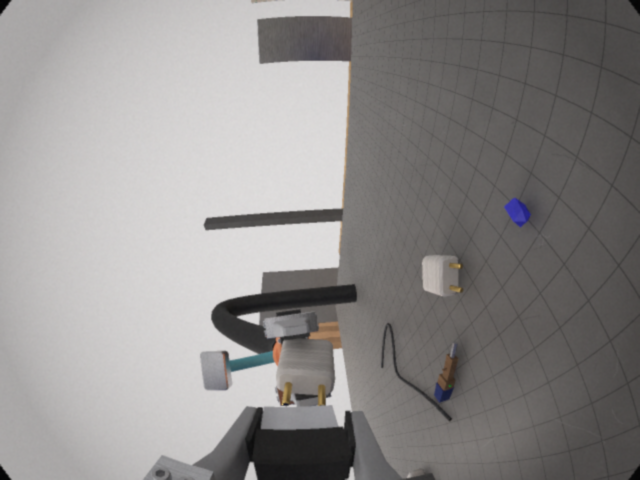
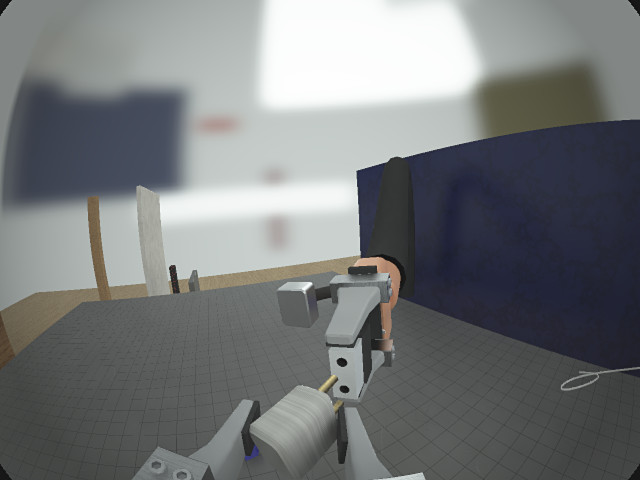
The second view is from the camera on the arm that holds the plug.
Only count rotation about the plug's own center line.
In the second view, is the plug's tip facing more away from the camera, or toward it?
Away
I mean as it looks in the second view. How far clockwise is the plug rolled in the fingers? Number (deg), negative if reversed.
-17
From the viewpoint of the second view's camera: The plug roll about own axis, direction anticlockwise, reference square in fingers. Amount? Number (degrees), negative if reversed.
17
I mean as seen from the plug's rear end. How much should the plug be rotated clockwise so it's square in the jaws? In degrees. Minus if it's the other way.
17
